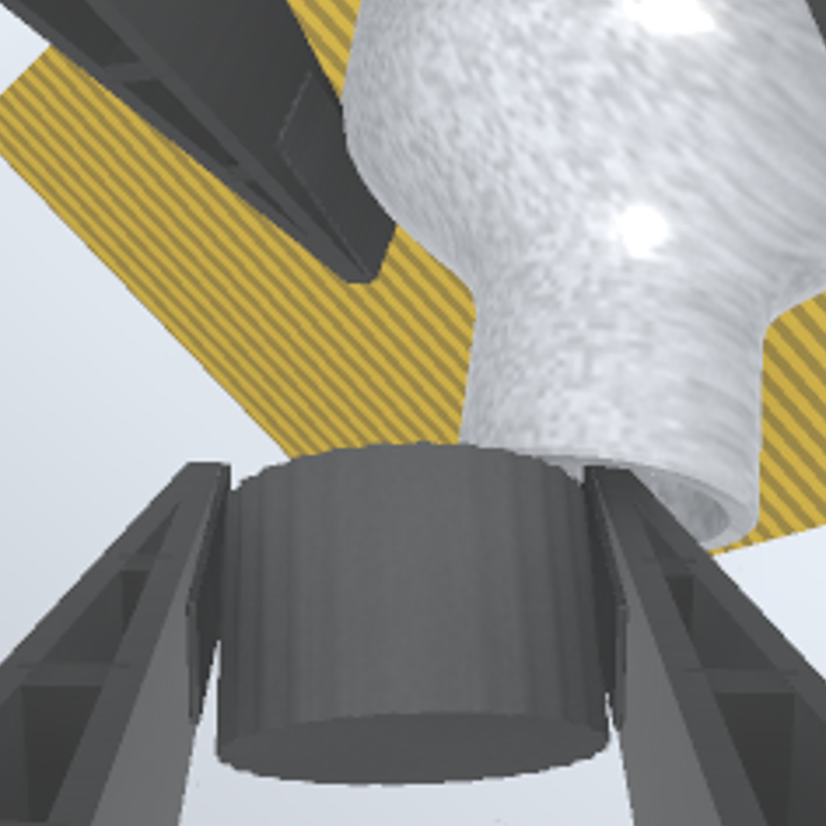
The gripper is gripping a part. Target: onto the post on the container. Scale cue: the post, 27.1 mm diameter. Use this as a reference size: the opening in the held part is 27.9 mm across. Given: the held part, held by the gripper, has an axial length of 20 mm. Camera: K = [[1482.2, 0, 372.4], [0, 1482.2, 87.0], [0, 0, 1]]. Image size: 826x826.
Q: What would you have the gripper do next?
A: Swing the part's rear end 11 degrees to the left, pivoting on its leading end. Move the part 18 mm to the right and 2 mm further from the camera. Then push it straight on.
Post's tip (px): (602, 508)
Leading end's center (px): (403, 506)
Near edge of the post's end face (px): (617, 459)
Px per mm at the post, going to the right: 11.3
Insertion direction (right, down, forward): [0.16, -0.83, 0.53]
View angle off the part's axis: 72 degrees
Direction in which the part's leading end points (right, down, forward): [-0.03, -0.83, 0.56]
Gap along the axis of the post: 3 mm
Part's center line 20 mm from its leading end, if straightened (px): (366, 746)
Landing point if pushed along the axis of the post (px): (408, 472)
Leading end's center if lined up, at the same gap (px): (600, 542)
